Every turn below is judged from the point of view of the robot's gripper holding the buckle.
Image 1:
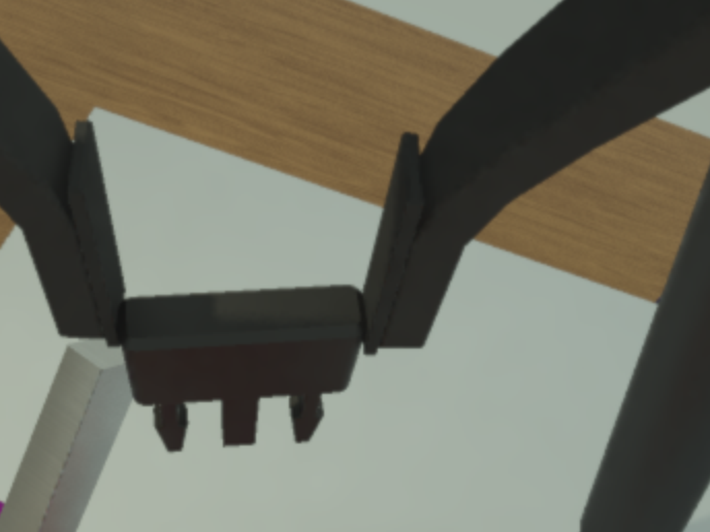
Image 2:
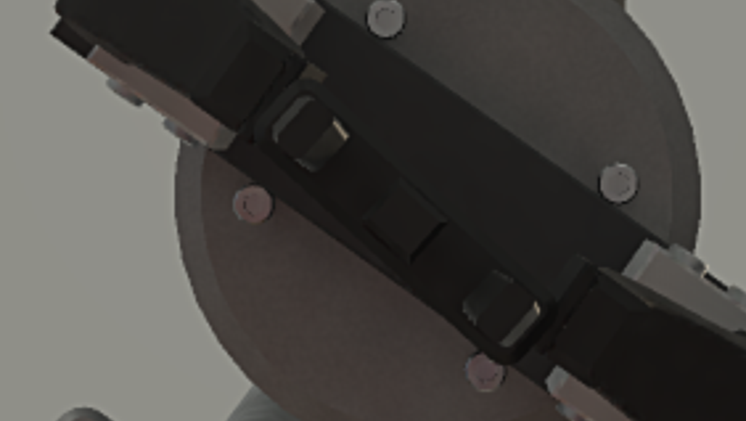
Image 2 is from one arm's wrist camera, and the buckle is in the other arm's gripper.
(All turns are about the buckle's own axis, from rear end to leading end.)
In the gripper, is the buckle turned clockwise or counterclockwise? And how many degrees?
counterclockwise, 7°
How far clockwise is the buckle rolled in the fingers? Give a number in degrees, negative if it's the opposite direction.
-7
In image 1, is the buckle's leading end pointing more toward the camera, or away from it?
away
